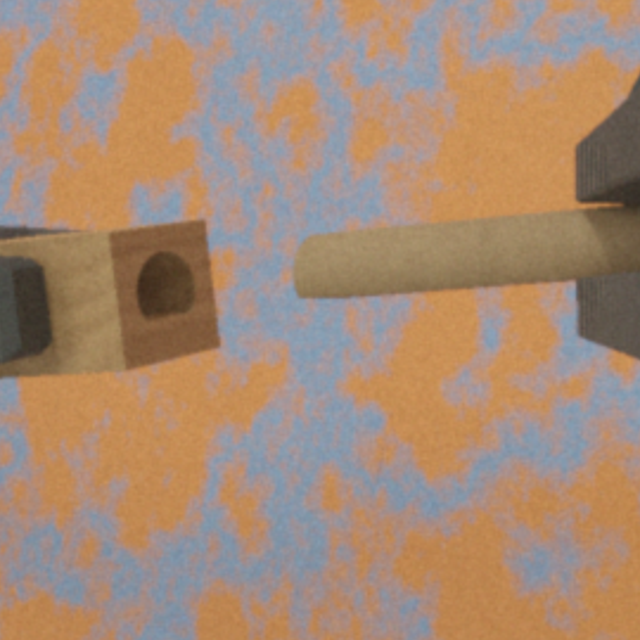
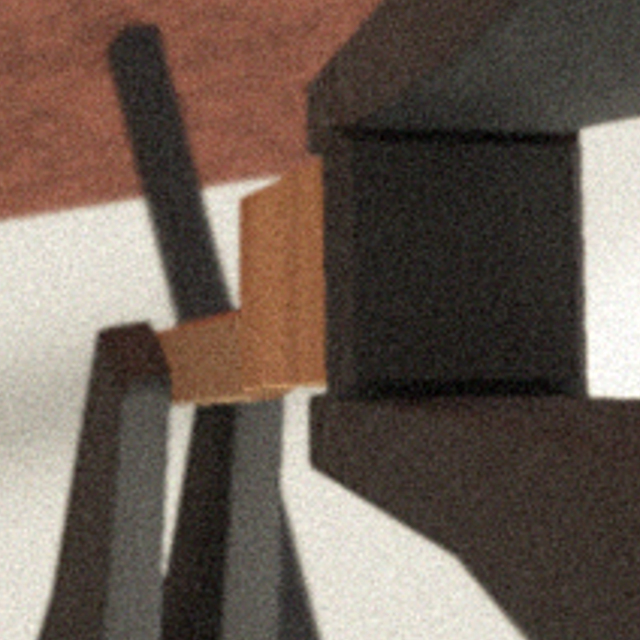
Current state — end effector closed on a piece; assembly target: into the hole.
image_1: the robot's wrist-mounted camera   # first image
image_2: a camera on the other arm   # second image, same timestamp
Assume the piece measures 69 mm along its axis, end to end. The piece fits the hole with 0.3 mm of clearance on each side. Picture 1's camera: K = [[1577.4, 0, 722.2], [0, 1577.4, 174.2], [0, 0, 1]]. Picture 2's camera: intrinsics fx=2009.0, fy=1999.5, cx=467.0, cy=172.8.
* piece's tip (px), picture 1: [319, 275]
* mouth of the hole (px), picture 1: [167, 292]
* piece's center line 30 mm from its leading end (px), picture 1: [564, 254]
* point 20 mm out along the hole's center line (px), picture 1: [306, 280]
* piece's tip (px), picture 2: [266, 352]
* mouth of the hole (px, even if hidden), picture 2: [331, 292]
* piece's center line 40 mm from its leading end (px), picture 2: [178, 366]
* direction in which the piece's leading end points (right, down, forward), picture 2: [0.34, -0.12, -0.93]
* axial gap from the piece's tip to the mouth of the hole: 24.9 mm
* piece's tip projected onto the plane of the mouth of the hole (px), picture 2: [341, 341]
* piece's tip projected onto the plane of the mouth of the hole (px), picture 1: [140, 290]
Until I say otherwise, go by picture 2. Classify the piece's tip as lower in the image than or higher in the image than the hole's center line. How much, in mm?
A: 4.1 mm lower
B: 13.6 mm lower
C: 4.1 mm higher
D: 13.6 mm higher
A
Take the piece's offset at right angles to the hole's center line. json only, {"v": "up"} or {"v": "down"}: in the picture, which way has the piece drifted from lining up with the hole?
{"v": "down"}
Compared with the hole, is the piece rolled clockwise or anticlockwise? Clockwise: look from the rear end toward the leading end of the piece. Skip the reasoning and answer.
clockwise
